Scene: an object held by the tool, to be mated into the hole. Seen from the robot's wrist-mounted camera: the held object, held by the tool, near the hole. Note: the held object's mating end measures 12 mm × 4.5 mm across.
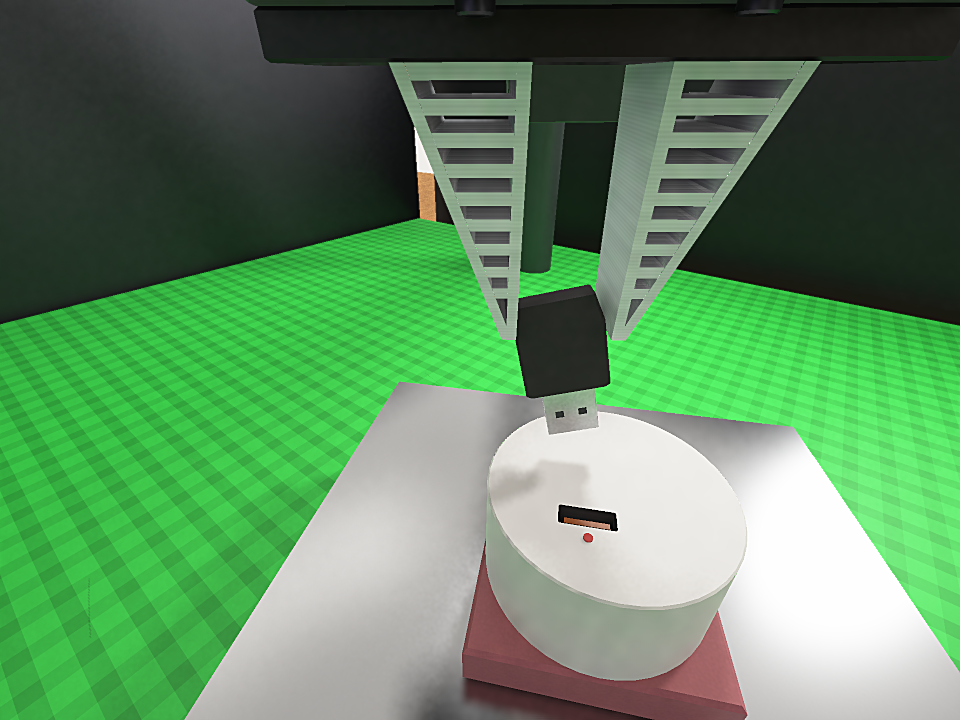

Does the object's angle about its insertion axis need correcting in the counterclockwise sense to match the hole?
No.

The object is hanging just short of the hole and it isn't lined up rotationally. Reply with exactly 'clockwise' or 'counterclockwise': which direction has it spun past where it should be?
counterclockwise

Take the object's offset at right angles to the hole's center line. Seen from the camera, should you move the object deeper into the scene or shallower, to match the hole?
Shallower

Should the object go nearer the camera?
Yes

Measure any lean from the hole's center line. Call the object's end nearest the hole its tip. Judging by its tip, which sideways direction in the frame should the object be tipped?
Left

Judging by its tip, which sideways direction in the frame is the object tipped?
Right

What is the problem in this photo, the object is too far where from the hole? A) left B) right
A
